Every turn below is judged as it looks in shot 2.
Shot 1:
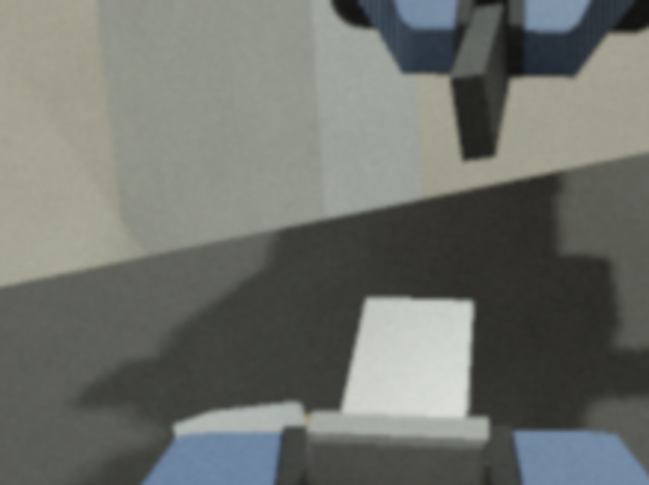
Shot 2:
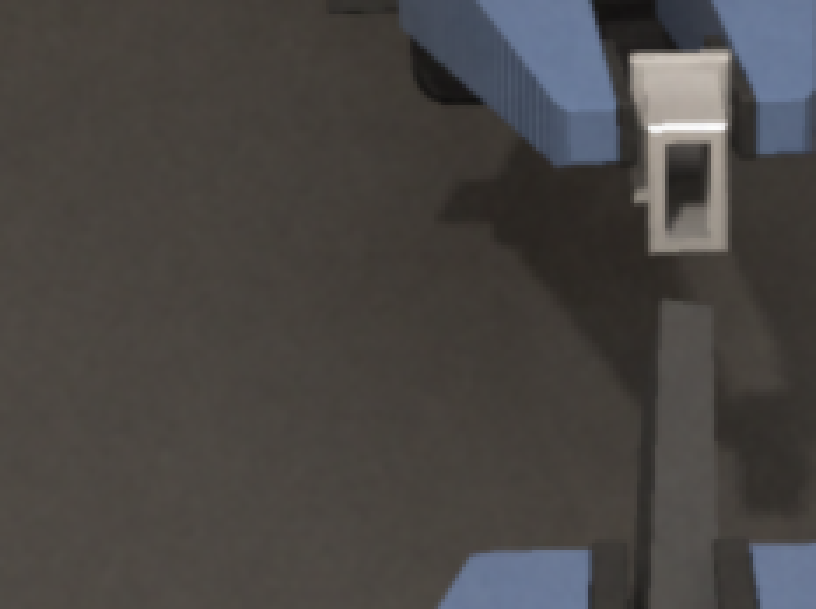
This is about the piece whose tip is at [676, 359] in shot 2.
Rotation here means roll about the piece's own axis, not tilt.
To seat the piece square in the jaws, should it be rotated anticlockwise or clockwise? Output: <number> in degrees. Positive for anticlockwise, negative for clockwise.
+10

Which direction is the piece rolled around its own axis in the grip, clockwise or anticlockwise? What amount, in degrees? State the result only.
10° clockwise
